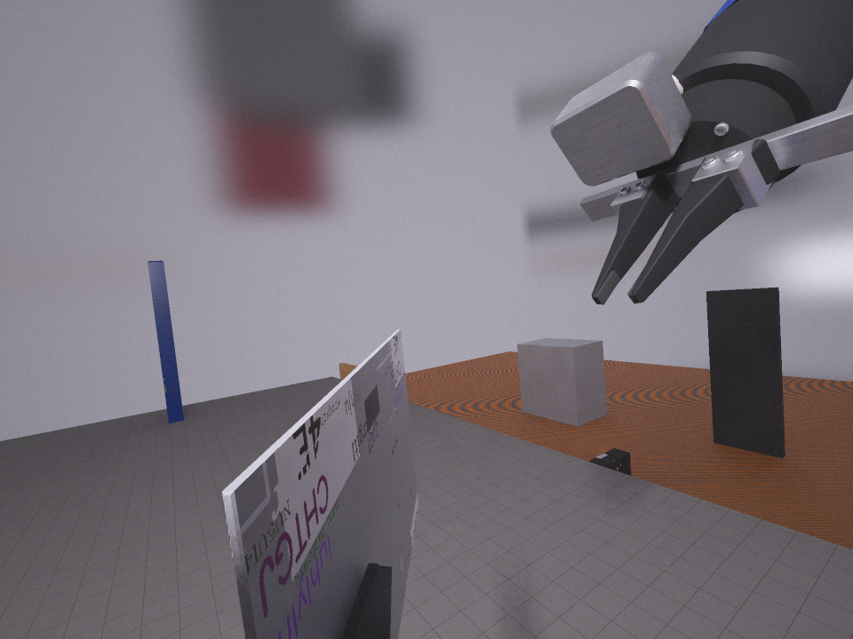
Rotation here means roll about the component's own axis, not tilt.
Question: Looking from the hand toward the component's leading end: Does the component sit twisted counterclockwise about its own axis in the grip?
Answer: yes
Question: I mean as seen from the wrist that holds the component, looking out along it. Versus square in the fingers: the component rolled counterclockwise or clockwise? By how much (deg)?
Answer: counterclockwise, 7.8°
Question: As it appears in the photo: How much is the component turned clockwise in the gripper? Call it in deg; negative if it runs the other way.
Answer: -7.8
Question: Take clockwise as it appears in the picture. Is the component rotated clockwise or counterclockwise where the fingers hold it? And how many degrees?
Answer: counterclockwise, 7.8°
